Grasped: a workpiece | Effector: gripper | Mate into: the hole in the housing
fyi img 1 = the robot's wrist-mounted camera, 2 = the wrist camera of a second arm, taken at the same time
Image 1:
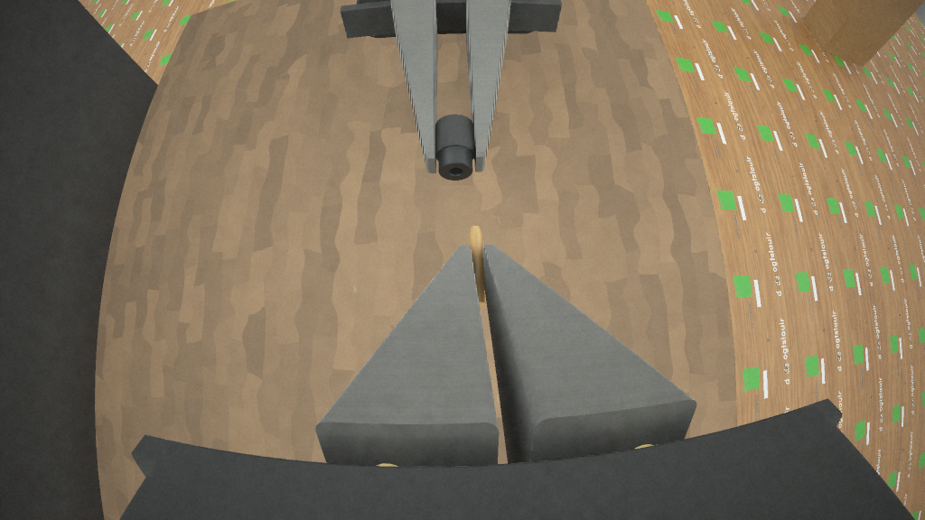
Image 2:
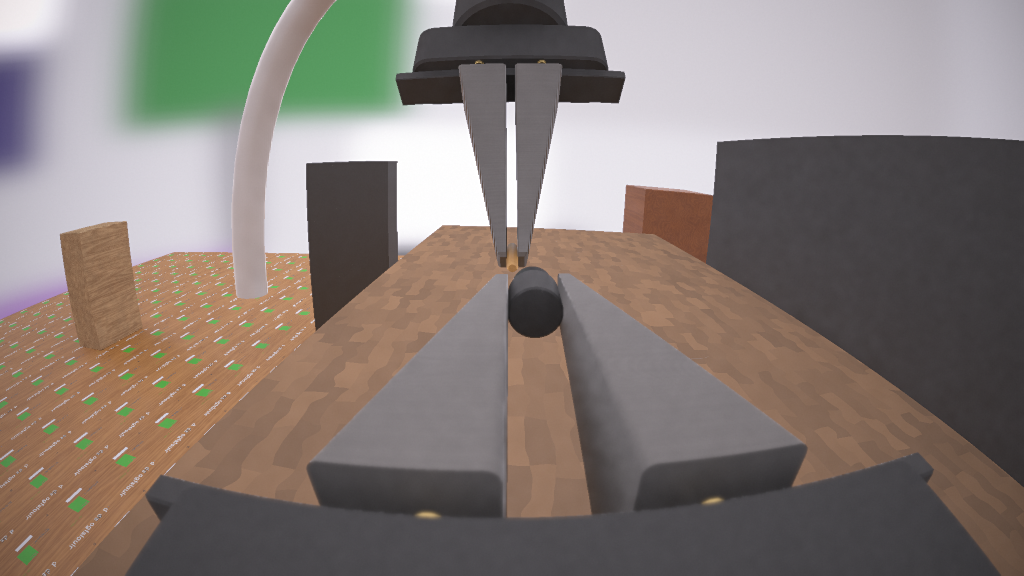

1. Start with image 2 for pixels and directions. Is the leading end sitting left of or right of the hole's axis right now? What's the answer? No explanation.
Left
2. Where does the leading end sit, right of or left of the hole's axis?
Left
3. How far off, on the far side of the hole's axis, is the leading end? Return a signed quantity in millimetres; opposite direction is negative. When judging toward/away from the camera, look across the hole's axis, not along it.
2
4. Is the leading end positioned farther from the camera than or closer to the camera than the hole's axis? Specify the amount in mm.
Farther, 2 mm
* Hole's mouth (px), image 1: (455, 172)
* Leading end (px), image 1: (475, 227)
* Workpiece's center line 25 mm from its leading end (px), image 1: (478, 288)
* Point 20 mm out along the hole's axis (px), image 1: (457, 214)
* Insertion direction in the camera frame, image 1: [-0.03, -0.94, 0.35]
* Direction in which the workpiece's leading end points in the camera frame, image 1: [-0.03, -0.94, 0.35]
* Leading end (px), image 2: (512, 268)
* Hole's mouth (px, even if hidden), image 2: (532, 284)
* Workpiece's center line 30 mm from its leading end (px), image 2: (512, 248)
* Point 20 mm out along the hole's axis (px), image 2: (529, 267)
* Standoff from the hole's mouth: 25 mm
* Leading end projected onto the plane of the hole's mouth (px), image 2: (512, 290)
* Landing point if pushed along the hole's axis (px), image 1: (472, 174)
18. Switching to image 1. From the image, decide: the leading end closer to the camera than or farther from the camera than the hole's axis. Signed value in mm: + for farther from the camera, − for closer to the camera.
2
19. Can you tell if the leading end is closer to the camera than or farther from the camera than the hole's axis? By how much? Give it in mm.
Farther, 2 mm
